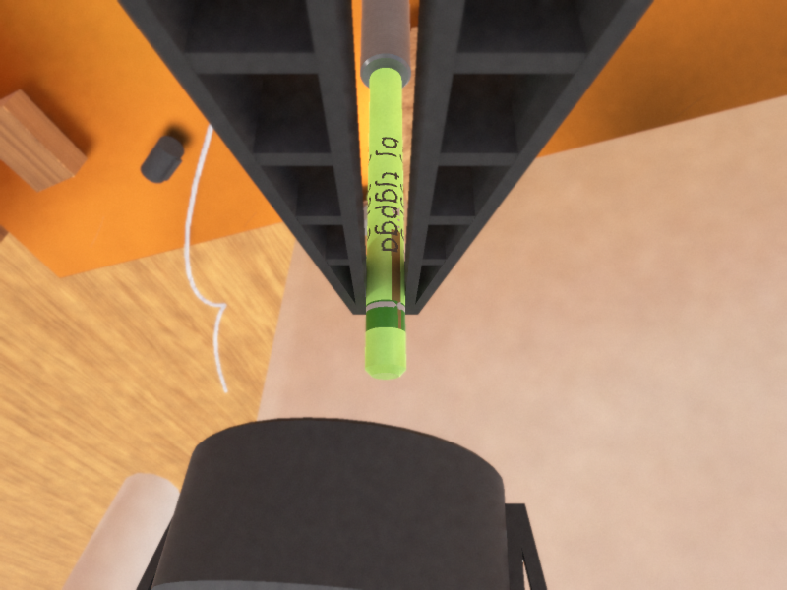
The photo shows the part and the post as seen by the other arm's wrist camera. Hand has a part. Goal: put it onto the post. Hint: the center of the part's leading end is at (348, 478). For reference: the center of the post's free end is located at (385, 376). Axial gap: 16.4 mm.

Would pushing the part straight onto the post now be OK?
No. Swing the part's back end 5 degrees right and 14 degrees away from the camera, pivoting on its leading end. Move the part 6.1 mm right and 4.7 mm toward the camera. Then guide it straight on.

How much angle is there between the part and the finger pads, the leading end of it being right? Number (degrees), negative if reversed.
0
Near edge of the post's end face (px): (386, 372)
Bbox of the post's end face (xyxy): [371, 372, 399, 379]
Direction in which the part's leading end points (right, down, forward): [0.07, -0.79, 0.61]
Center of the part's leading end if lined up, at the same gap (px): (385, 476)
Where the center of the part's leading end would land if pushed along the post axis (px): (351, 382)
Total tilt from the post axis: 15 degrees
